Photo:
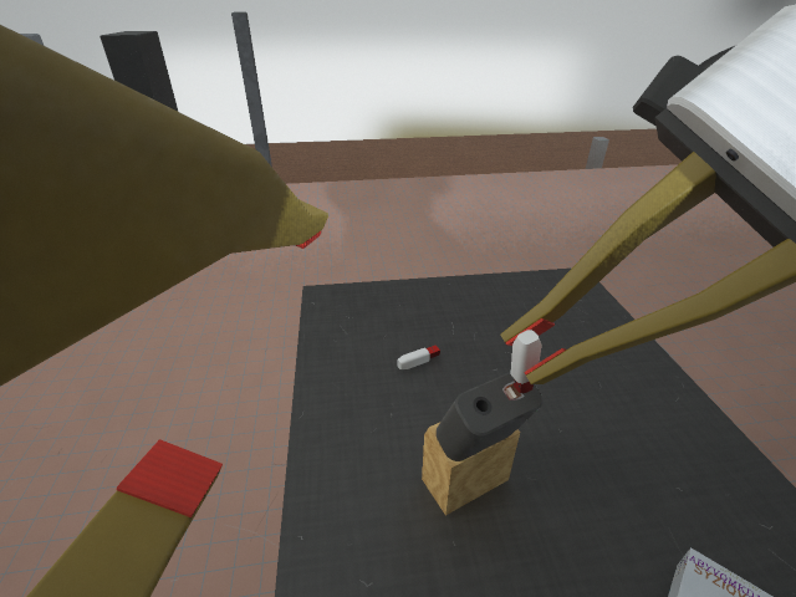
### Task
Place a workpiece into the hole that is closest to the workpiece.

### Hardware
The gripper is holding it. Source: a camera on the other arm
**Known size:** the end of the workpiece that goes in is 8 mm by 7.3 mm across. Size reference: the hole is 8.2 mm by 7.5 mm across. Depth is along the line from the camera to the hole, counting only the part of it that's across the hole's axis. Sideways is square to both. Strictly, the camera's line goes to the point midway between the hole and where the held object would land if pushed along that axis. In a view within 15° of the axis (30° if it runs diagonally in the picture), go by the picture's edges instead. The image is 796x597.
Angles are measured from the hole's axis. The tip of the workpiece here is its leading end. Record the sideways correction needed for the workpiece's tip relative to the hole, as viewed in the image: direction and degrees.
Left, 18.9°
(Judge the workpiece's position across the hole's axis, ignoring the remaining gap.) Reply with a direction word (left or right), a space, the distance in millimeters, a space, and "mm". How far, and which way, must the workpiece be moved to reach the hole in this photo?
left 2.3 mm
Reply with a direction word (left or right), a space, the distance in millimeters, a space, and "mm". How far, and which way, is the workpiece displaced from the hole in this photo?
right 2.3 mm
